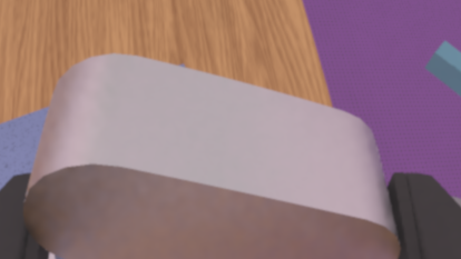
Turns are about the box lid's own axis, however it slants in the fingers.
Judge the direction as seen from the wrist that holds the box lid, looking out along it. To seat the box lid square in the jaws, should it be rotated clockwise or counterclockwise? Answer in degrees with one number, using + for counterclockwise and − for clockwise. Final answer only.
19

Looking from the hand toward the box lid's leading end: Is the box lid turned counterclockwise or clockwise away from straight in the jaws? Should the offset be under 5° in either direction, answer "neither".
Clockwise

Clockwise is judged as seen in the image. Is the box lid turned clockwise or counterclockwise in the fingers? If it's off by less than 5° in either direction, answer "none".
Clockwise

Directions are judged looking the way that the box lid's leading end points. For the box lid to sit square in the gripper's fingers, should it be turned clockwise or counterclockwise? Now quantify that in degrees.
Counterclockwise, 19°

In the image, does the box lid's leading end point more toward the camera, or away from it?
Away
